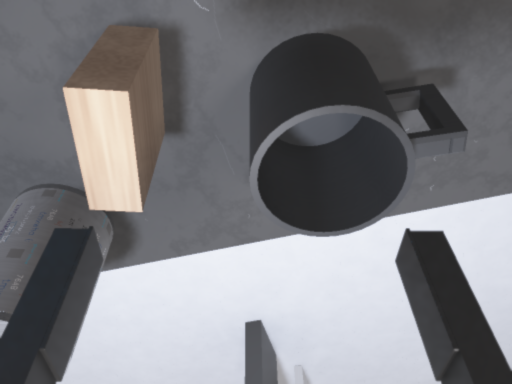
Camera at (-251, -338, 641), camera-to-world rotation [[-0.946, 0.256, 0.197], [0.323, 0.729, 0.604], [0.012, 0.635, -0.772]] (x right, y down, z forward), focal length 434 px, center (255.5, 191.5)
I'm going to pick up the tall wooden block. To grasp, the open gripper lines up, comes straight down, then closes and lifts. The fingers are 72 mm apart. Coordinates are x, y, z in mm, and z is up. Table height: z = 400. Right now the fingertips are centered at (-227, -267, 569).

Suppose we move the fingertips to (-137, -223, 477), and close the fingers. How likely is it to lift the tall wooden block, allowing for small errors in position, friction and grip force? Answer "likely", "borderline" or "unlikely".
borderline

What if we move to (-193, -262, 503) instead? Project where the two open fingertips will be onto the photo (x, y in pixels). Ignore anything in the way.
(73, 146) and (264, 148)
